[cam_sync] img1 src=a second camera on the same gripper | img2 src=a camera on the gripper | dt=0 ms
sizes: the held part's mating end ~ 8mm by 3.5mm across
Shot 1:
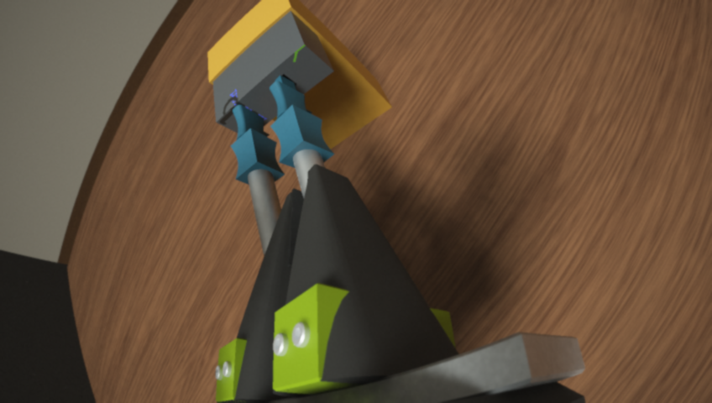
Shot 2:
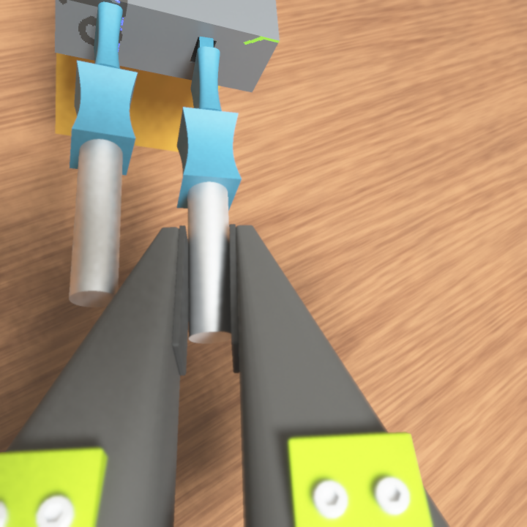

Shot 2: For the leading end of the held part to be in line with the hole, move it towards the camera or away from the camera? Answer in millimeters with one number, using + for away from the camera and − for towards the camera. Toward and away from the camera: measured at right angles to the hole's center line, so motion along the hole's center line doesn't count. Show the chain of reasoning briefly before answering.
Shot 2: leading end at (204, 48), hole at (202, 52)
Shot 1: leading end at (284, 81), hole at (286, 82)
Let g be the gap along the axis, d the offset away from shot 2's camera, and s the offset to the right in shot 2
s ≈ 0.4 mm
In shot 2 it looks -0.9 mm out along the axis: 0.73 g + 0.68 d = -0.9
In shot 1 it looks -0.8 mm across the axis (right is positive): 0.71 d + 0.71 s = -0.8
Solving: g = 0.2 mm, d = -1.5 mm
Answer: 1.5

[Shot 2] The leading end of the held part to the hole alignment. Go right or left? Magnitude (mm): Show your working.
Leading end at (204, 48), hole at (202, 52)
Gap along the axis ≈ 0.2 mm
Pushed straight in, it lands at (204, 47)
Its miss has a component of 1.5 px right
Scale that way ≈ 3.83 px/mm
Offset = 1.5 / 3.83 = 0.4 mm
Answer: 0.4 mm left

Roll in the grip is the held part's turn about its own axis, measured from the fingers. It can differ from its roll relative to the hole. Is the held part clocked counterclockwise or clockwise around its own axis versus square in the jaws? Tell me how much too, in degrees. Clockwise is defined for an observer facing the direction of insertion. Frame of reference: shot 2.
12° clockwise
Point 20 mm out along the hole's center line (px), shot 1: (296, 114)
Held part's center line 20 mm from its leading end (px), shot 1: (293, 113)
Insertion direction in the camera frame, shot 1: [-0.31, -0.84, 0.45]
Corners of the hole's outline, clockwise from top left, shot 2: (198, 37), (215, 41), (206, 65), (190, 61)
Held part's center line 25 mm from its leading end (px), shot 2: (206, 128)
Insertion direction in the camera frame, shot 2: [-0.07, -0.94, 0.35]
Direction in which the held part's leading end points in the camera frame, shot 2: [-0.06, -0.94, 0.35]
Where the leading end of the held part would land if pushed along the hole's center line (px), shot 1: (284, 81)
